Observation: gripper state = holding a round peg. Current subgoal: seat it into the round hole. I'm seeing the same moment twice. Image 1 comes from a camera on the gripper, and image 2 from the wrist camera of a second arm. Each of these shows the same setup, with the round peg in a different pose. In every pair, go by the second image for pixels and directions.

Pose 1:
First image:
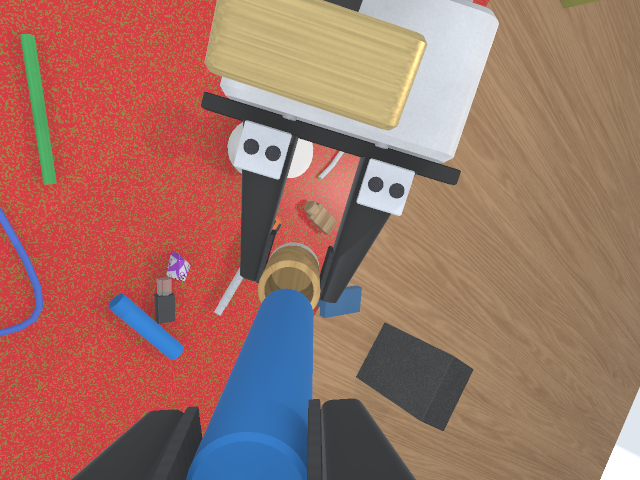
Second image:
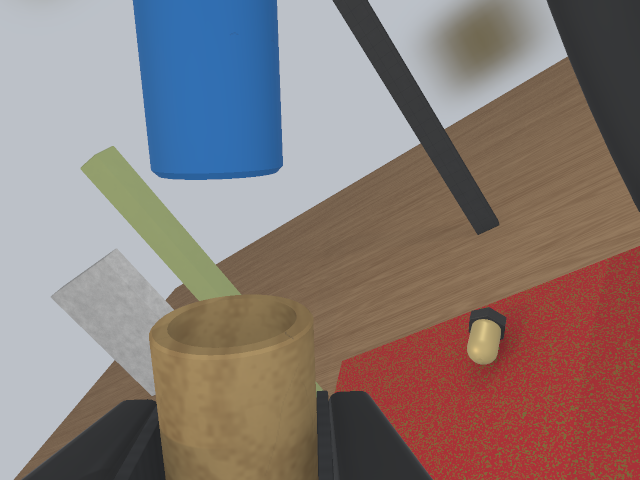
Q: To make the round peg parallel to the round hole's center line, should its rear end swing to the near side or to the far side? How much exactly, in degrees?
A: 2° to the far side
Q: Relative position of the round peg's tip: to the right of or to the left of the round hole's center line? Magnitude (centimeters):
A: 0.0 cm
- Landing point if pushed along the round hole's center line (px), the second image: [230, 315]

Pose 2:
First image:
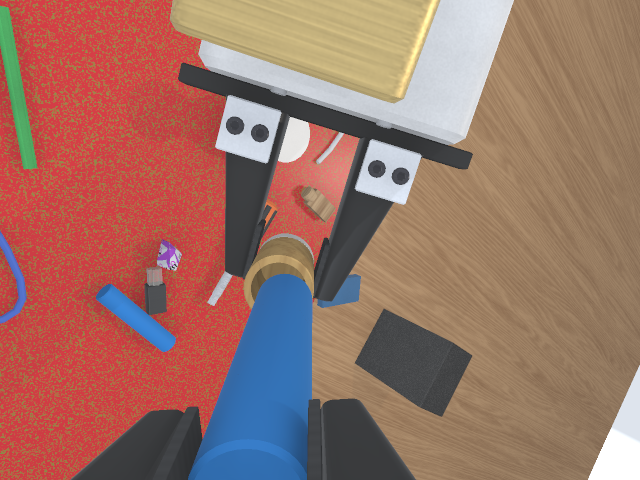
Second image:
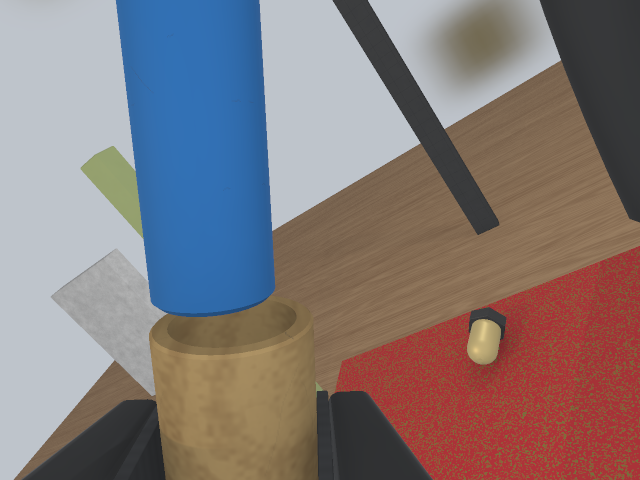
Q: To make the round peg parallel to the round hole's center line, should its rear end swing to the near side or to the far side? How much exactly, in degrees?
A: 0°
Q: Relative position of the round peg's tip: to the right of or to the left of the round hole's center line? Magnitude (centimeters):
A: 0.2 cm left
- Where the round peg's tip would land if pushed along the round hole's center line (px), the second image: [216, 316]

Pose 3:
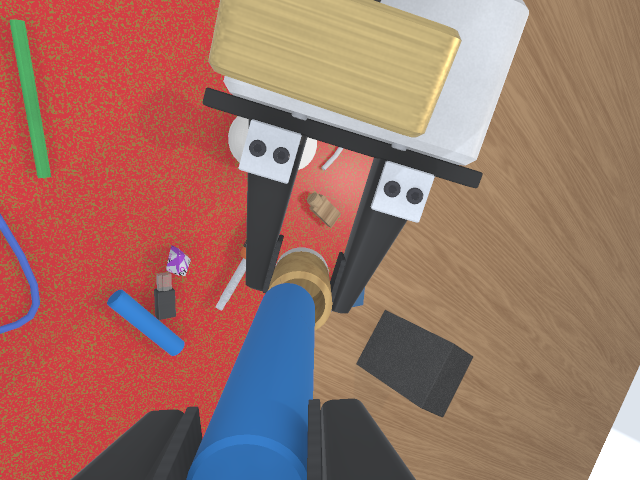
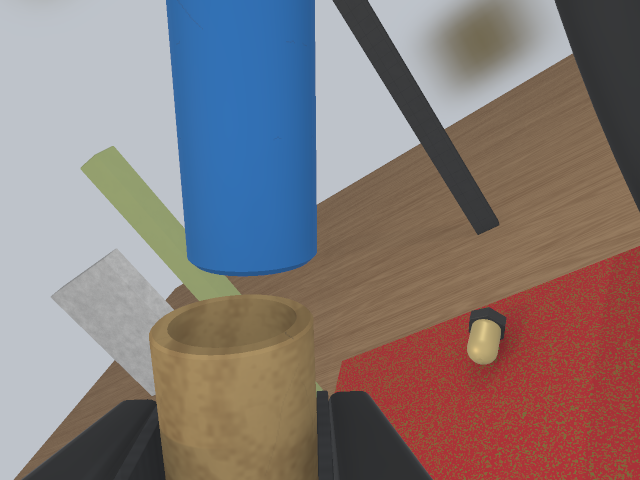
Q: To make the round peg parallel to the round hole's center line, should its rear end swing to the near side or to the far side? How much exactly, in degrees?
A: 2° to the far side
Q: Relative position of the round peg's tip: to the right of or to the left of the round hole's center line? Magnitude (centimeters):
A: 0.3 cm right
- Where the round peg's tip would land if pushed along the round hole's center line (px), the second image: [257, 320]

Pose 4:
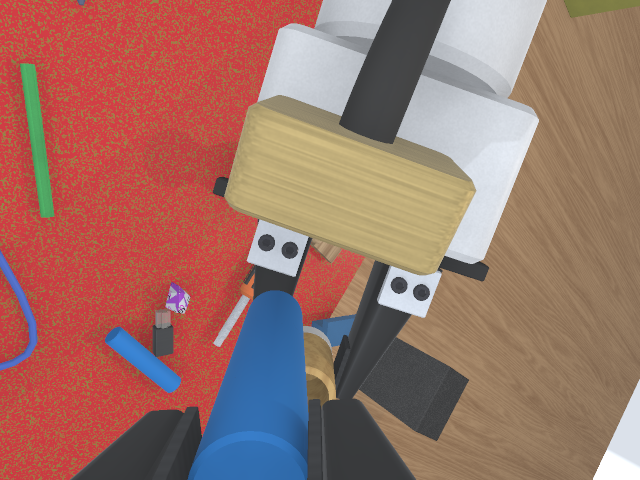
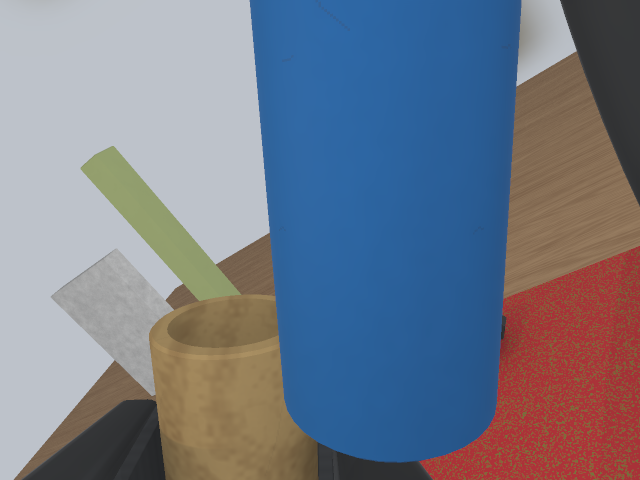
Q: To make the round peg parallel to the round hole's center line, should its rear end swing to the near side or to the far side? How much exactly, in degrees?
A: 4° to the far side
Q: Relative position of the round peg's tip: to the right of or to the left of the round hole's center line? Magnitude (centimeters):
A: 1.6 cm right
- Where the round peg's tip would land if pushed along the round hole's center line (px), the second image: [386, 425]

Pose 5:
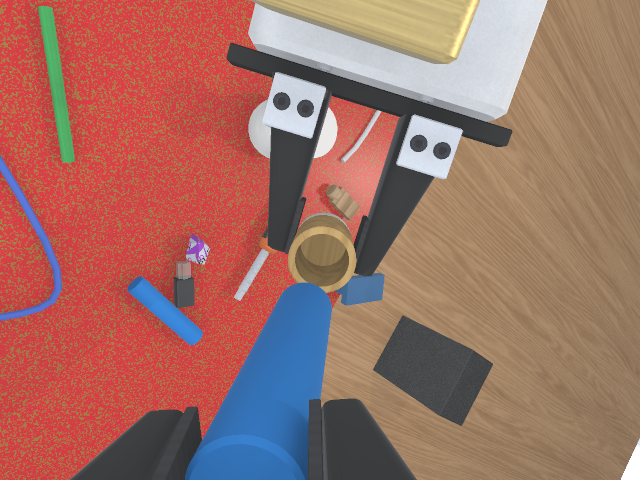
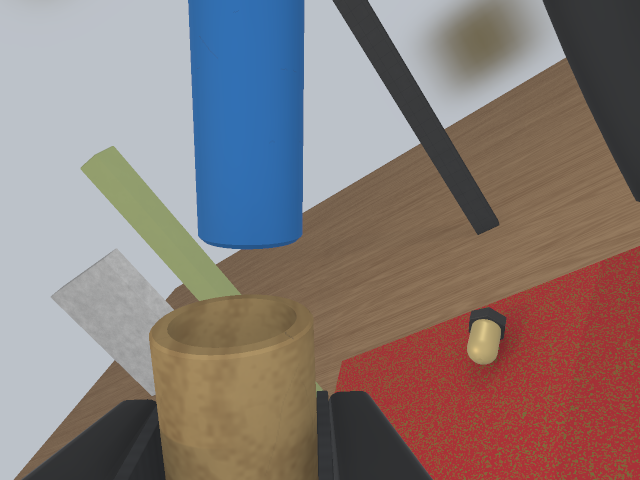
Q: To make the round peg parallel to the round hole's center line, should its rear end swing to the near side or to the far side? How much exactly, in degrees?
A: 1° to the far side
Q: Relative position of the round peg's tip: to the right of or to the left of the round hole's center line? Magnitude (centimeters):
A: 0.4 cm right
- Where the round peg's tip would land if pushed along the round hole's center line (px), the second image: [254, 287]
